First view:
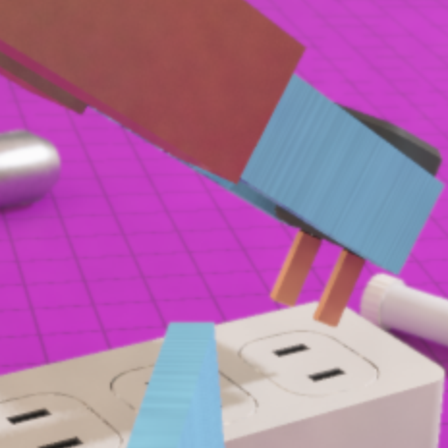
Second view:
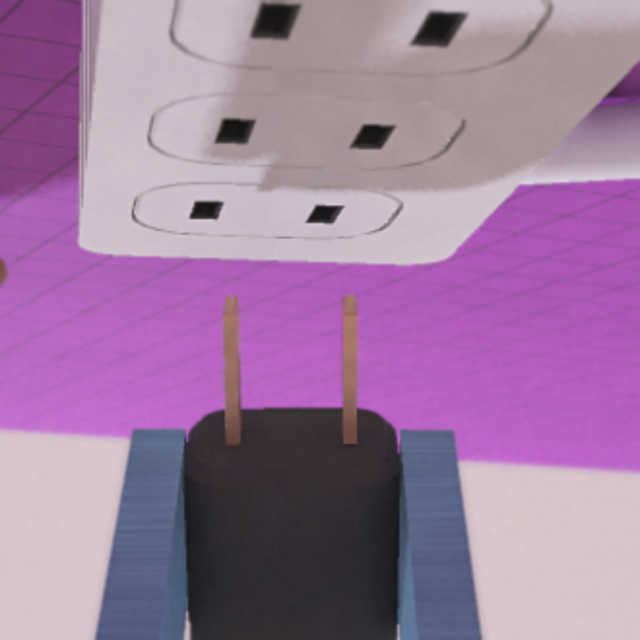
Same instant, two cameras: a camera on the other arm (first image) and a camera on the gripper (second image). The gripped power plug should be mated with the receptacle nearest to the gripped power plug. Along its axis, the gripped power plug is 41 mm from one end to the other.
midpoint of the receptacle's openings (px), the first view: (308, 362)
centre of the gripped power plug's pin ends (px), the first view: (302, 313)
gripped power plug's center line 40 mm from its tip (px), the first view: (382, 129)
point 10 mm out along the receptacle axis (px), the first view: (310, 317)
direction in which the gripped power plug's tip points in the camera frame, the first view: [-0.40, 0.91, 0.08]
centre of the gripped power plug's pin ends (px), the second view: (290, 303)
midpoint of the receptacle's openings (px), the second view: (265, 212)
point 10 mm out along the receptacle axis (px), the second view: (265, 305)
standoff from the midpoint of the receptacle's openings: 0.0098 m
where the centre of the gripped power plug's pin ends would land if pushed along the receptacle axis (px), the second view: (290, 212)
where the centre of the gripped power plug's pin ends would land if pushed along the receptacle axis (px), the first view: (300, 357)
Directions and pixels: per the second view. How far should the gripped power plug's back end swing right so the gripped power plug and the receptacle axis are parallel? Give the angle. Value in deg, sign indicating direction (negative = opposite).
-1
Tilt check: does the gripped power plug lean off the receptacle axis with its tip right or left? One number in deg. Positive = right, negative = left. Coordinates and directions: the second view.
-1
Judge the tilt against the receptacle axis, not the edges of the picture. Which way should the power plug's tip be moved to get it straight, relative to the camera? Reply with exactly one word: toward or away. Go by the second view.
away
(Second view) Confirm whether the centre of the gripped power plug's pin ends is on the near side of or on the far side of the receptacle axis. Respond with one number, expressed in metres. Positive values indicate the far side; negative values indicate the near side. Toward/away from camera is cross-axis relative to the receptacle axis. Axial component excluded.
0.0002
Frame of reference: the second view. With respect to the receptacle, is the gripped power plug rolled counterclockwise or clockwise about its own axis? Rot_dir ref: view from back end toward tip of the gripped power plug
counterclockwise
